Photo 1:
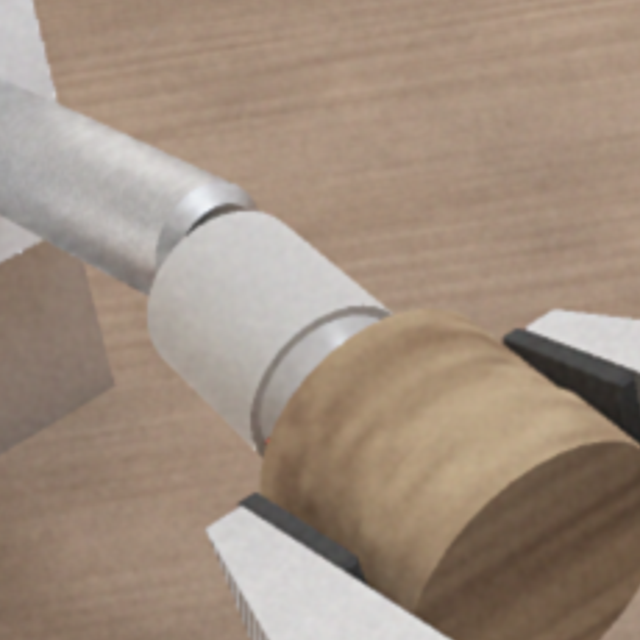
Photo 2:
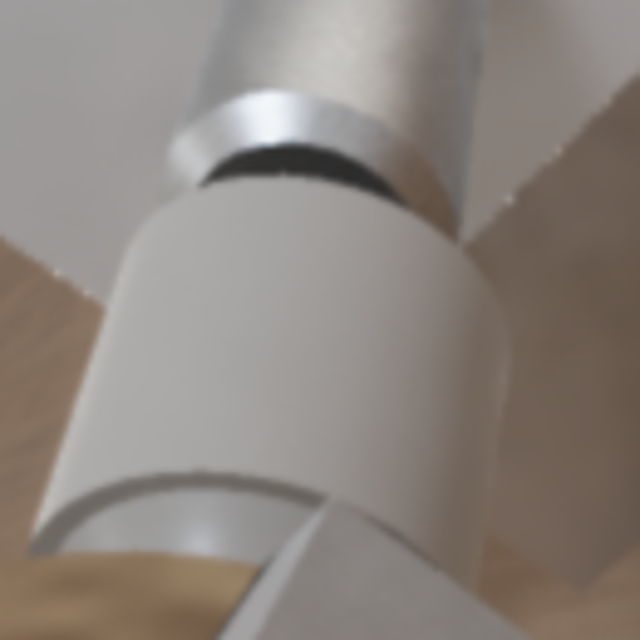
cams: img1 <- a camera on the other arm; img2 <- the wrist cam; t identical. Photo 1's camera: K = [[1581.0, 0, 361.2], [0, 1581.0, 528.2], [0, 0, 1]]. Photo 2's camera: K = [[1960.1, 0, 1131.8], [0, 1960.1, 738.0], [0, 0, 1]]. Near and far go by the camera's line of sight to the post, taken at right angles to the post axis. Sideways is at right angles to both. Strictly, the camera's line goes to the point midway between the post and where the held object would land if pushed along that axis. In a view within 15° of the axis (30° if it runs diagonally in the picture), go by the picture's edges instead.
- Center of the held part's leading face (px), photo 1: (225, 293)
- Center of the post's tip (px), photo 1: (219, 255)
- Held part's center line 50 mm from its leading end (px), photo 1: (488, 534)
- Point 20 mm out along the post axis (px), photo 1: (336, 314)
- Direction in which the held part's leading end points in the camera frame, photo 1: [-0.56, -0.56, 0.61]
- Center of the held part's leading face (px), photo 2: (321, 324)
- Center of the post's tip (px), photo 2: (307, 243)
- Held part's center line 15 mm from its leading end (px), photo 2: (278, 509)
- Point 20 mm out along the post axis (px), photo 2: (262, 435)
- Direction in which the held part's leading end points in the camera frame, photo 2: [-0.10, -0.79, 0.61]
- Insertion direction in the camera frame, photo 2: [-0.19, -0.67, 0.72]
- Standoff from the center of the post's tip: 3 mm
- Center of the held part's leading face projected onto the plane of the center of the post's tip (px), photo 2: (326, 298)
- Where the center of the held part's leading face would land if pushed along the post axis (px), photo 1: (209, 284)
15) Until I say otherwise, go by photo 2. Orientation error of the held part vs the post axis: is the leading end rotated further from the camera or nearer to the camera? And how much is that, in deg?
Nearer, 11°
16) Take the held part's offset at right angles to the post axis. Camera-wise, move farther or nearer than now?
Nearer
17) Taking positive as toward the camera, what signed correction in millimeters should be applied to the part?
+3 mm
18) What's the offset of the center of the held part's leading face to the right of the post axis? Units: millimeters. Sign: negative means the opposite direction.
2
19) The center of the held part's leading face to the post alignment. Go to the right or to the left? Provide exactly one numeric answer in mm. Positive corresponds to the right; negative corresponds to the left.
-2
